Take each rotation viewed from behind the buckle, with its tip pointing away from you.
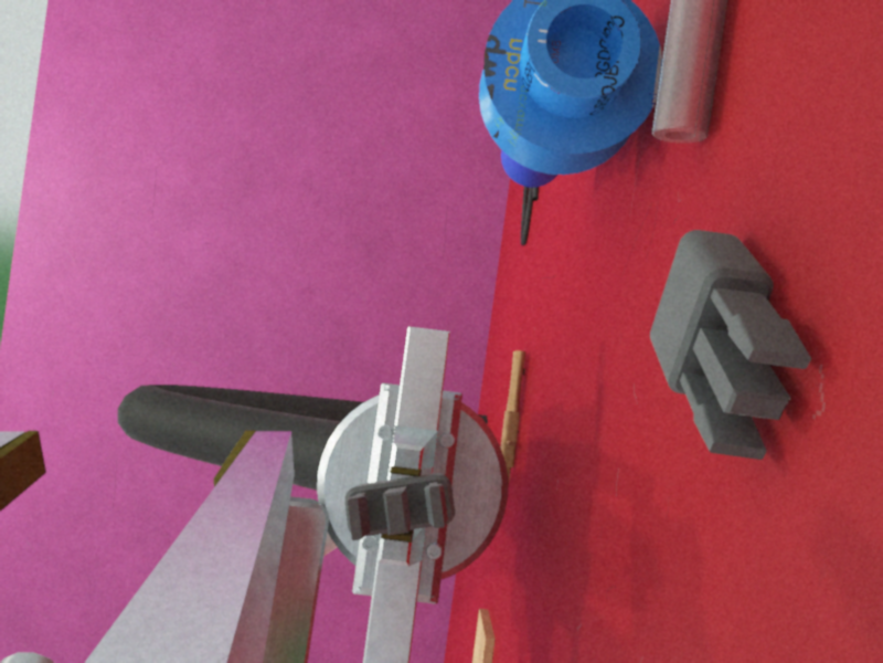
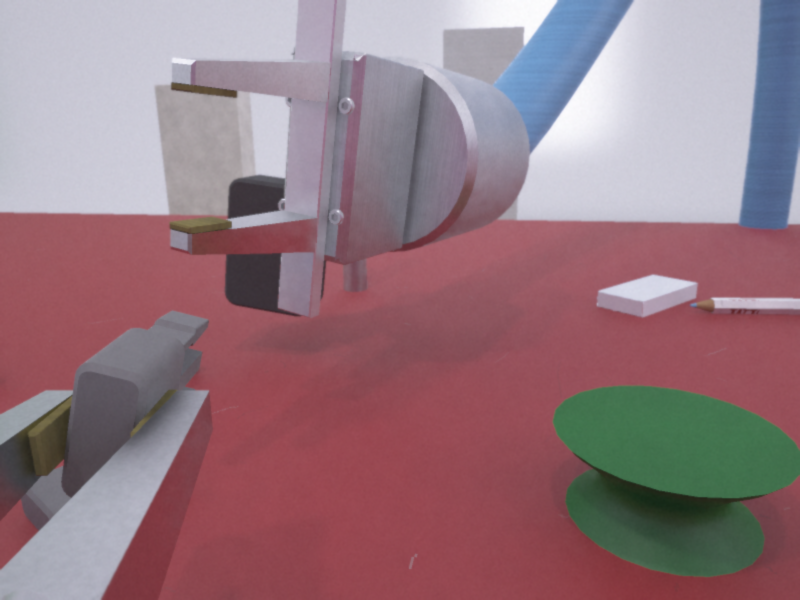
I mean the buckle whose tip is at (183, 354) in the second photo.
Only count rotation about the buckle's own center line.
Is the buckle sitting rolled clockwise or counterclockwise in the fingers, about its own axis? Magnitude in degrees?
15° clockwise
